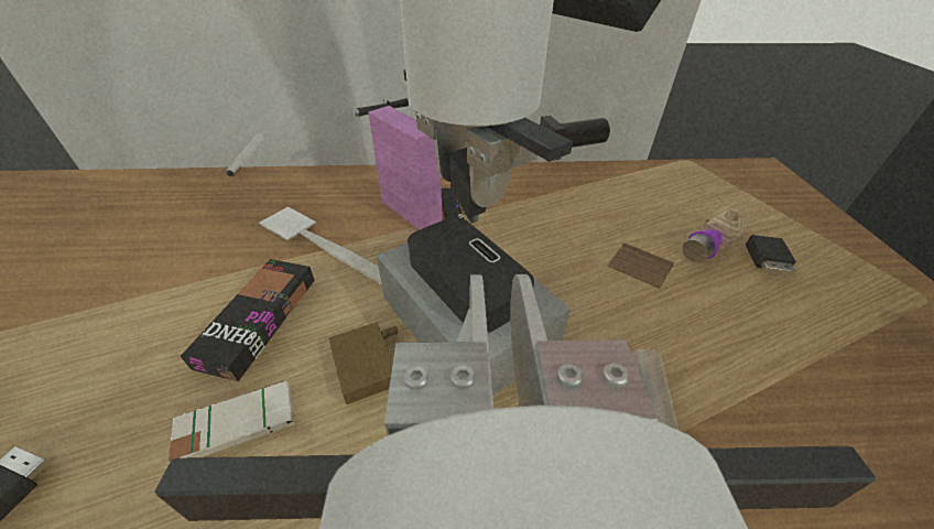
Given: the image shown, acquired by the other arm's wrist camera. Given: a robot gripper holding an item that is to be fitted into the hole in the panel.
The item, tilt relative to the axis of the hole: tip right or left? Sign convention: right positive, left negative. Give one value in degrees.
-1
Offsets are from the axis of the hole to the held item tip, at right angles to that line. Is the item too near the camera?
No
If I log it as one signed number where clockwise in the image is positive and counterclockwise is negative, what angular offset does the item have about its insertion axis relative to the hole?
9°
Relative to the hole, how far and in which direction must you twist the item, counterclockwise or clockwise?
Twist it 9° counterclockwise.
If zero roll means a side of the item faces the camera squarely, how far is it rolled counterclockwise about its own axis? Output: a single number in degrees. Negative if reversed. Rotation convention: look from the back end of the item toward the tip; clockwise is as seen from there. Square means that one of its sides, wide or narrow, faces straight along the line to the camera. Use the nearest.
28
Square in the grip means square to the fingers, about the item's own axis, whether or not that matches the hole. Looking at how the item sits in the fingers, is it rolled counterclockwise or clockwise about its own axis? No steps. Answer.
Clockwise
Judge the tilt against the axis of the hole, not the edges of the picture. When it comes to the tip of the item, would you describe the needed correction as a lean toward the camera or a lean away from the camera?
Toward
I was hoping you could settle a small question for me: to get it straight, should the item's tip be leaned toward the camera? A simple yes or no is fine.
Yes
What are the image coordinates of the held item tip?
(467, 209)
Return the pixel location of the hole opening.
(484, 250)
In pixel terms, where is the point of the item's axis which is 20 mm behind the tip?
(468, 187)
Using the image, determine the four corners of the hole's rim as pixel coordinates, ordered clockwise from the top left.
(469, 242), (477, 239), (499, 257), (491, 261)
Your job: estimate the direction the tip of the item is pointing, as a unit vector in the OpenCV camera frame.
[-0.02, 0.49, 0.87]
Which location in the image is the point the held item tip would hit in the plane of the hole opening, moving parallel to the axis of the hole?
(467, 233)
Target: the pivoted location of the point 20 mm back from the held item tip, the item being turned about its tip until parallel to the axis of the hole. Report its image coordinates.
(467, 180)
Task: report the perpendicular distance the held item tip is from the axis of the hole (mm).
19.2
